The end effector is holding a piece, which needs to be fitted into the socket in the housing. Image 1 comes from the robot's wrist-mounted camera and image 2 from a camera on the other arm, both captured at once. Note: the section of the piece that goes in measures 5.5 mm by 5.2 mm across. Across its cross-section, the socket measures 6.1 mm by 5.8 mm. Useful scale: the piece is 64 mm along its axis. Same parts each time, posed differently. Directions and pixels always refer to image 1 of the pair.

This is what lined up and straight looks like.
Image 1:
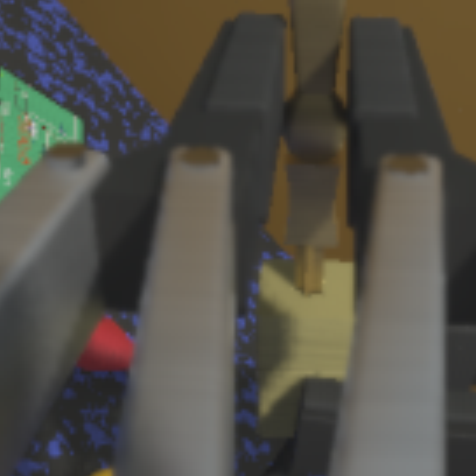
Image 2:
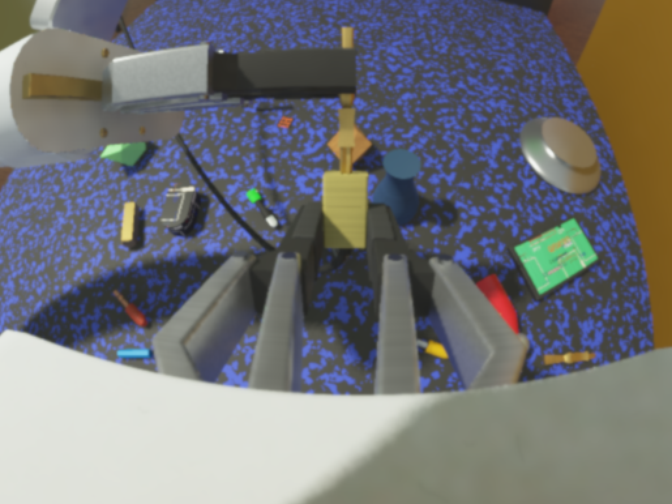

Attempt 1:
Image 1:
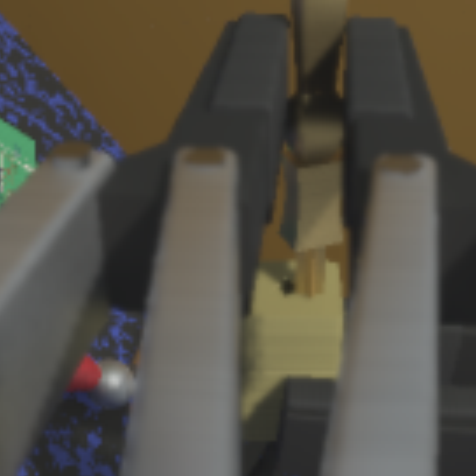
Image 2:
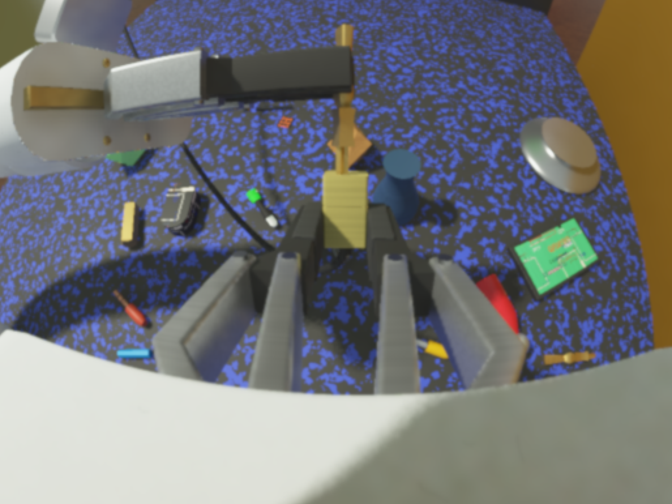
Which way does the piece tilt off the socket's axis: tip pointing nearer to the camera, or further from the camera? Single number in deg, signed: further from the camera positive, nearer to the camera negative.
0
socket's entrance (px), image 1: (289, 287)
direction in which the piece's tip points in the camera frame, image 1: [-0.04, 0.95, 0.32]
